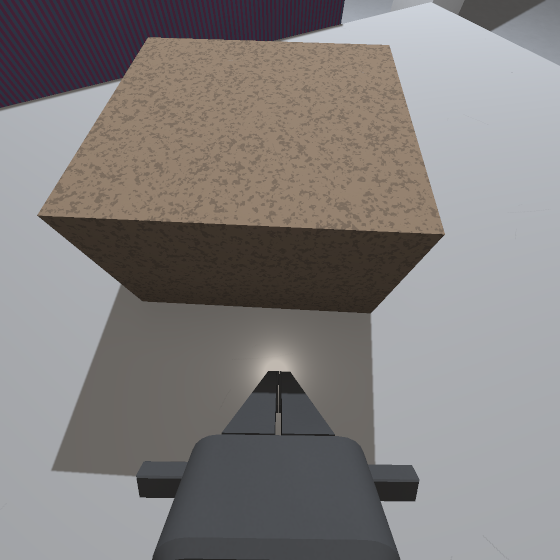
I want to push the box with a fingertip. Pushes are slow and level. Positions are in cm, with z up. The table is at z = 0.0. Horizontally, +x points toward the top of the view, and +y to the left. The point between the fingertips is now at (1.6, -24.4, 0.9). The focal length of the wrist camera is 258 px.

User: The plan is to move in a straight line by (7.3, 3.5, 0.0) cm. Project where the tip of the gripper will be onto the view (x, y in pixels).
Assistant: (229, 264)

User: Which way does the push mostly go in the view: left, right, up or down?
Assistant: up

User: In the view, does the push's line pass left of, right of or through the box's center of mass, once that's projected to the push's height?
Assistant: Left of it

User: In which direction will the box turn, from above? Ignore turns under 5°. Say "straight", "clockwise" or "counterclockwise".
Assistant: clockwise

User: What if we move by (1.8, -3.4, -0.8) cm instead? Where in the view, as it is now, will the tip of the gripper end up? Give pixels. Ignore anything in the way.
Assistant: (332, 345)

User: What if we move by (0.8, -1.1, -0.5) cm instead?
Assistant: (297, 362)
